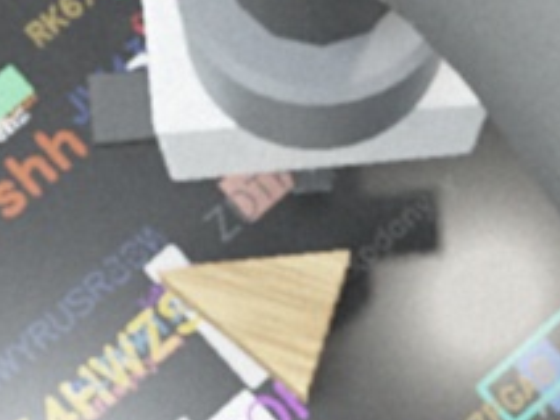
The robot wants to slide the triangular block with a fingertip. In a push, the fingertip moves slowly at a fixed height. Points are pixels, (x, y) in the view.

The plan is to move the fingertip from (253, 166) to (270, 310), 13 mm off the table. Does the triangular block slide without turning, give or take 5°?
Yes.

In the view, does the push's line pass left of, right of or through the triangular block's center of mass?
Through it

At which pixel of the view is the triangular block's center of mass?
(270, 312)

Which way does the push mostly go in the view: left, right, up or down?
down
